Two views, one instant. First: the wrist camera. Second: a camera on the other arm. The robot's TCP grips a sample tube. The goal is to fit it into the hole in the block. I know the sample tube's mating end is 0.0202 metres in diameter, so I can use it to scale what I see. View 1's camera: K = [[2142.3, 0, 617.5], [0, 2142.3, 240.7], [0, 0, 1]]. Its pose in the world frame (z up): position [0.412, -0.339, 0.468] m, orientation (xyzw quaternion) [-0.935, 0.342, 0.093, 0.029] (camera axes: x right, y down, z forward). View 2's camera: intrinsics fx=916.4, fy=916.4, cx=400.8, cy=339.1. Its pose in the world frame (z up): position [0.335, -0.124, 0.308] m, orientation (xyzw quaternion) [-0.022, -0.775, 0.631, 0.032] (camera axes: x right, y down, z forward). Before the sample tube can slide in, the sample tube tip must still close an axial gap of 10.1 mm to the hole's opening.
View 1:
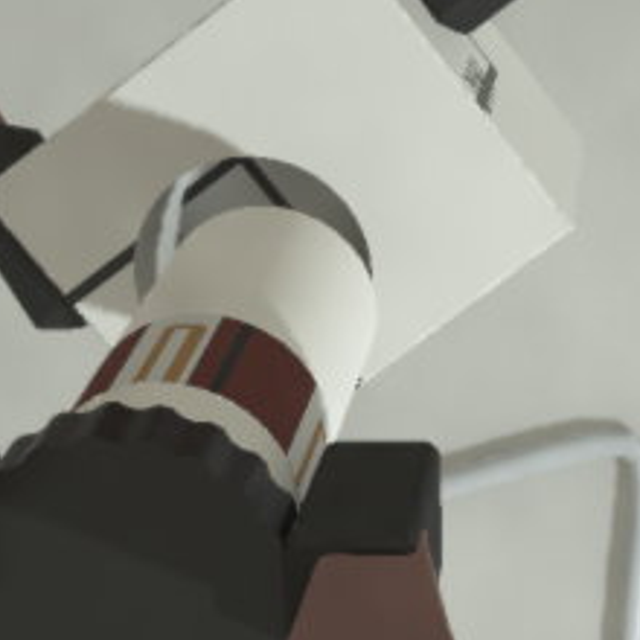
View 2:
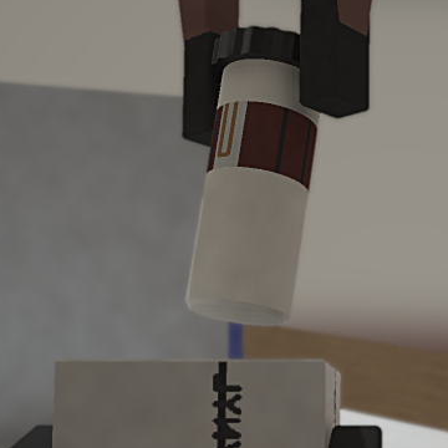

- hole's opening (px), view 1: (252, 273)
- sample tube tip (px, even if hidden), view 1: (272, 302)
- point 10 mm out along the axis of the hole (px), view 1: (235, 299)
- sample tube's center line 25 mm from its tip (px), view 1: (212, 419)
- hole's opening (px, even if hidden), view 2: (248, 367)
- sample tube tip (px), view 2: (237, 315)
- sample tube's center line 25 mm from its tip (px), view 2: (256, 192)
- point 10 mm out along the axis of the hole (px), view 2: (249, 314)
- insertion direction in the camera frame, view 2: [0.00, 1.00, -0.09]
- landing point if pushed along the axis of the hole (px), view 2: (236, 368)
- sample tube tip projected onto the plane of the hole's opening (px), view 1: (288, 276)
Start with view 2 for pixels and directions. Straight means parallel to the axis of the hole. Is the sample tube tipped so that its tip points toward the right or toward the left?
Its tip points toward the left.
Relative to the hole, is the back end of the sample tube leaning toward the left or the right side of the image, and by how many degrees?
Toward the right side, 8 degrees
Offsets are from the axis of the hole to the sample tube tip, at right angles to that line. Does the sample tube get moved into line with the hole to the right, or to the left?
right
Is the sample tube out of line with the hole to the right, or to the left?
left
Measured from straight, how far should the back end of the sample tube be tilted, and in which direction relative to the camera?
3°, toward the camera
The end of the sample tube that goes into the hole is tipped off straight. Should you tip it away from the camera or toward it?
away
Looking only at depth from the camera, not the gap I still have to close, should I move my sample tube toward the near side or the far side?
Toward the near side.
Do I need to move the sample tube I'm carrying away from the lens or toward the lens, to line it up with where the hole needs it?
I need to move it toward the lens.
